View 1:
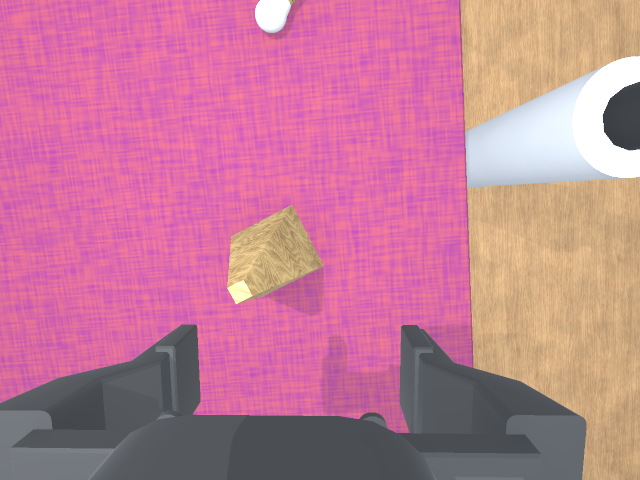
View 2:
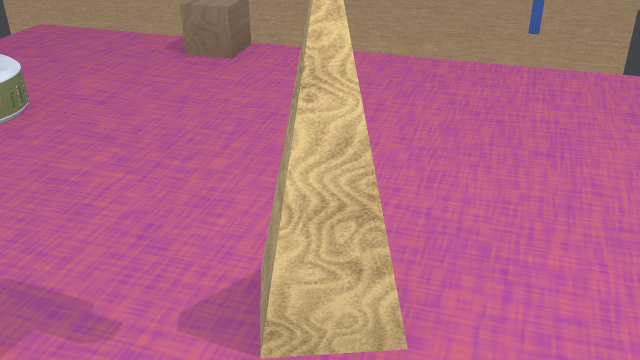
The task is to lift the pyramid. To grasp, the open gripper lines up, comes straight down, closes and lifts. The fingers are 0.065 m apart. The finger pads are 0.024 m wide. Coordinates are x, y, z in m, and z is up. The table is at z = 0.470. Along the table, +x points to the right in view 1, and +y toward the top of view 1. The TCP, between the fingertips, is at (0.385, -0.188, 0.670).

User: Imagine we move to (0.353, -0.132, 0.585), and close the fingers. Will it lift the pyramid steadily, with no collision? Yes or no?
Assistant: No

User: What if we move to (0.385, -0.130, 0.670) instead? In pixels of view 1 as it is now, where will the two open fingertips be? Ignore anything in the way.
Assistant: (192, 184) and (404, 183)

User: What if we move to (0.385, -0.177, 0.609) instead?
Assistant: (242, 284) and (376, 284)

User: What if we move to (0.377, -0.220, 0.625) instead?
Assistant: (220, 385) and (362, 386)

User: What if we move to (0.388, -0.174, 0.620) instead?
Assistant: (242, 284) and (386, 284)
